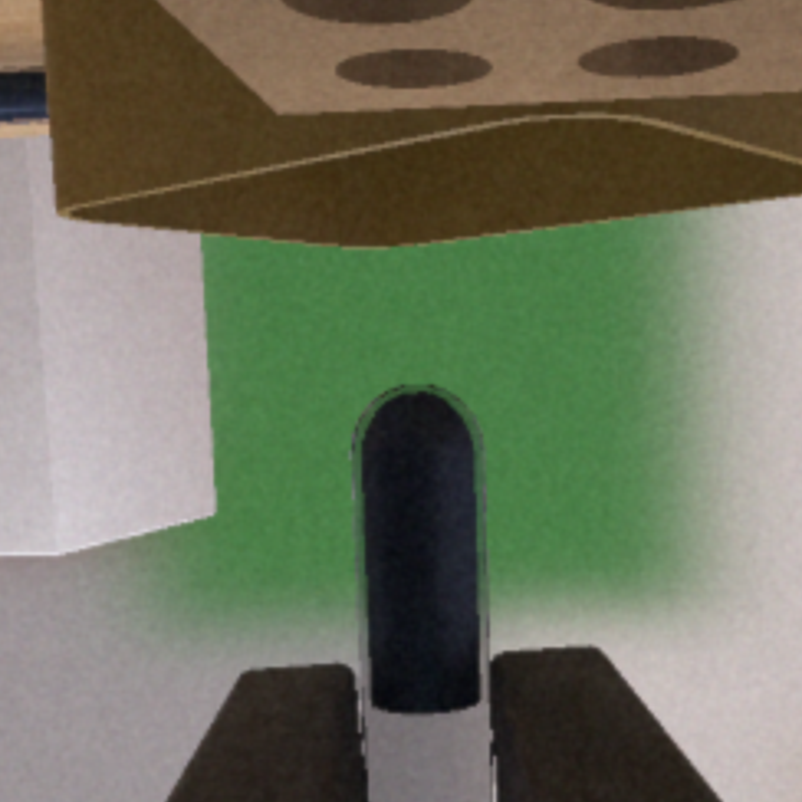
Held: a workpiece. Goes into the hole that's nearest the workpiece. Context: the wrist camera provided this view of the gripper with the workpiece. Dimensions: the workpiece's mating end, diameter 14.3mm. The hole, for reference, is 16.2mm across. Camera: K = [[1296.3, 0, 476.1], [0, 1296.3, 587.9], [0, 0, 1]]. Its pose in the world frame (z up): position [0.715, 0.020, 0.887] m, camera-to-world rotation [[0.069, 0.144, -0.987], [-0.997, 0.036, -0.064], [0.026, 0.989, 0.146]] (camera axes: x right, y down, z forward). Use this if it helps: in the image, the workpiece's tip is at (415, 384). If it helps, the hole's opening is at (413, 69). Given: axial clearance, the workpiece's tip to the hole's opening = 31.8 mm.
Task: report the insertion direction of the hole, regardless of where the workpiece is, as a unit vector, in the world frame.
[0.00, 0.00, -1.00]
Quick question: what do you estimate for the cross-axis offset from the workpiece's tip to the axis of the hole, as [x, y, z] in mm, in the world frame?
[-0.1, -0.9, 0.0]
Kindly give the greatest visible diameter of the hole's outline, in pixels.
158
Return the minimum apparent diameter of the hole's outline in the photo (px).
40
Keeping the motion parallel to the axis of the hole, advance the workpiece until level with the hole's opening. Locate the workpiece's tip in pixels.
(405, 69)
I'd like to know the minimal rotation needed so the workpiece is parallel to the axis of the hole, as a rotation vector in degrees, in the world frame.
[0, 0, 0]
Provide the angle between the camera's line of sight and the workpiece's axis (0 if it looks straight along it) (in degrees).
90
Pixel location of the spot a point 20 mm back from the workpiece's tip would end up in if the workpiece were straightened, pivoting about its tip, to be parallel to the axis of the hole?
(421, 571)
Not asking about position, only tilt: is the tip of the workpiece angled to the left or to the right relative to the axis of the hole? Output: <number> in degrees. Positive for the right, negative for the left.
0
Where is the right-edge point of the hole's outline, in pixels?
(492, 68)
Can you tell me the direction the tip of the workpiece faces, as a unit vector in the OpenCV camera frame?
[-0.03, -0.99, -0.15]
